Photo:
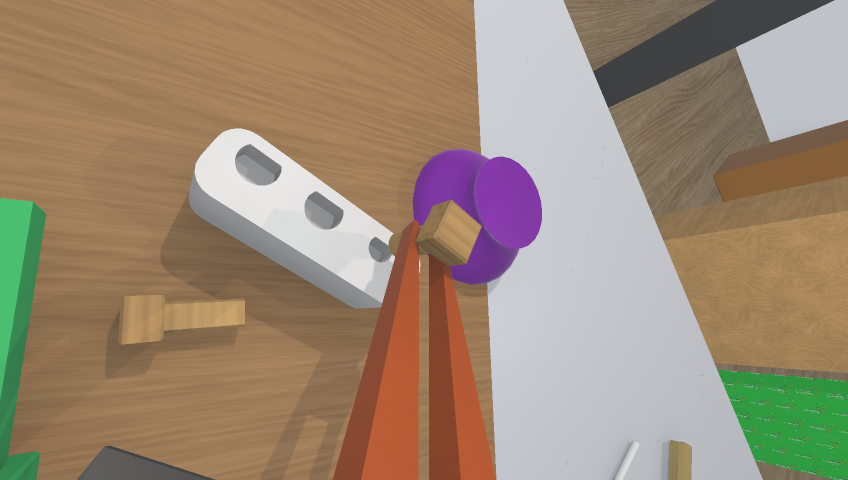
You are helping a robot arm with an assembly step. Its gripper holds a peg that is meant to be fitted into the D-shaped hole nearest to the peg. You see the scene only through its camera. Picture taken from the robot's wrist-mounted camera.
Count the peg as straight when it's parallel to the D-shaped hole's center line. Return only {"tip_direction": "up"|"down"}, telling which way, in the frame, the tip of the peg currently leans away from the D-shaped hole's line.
{"tip_direction": "up"}
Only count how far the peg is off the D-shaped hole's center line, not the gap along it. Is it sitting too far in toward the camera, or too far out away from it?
Too far out away from it
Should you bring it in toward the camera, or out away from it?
In toward the camera
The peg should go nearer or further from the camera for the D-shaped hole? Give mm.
Nearer, 3.8 mm.
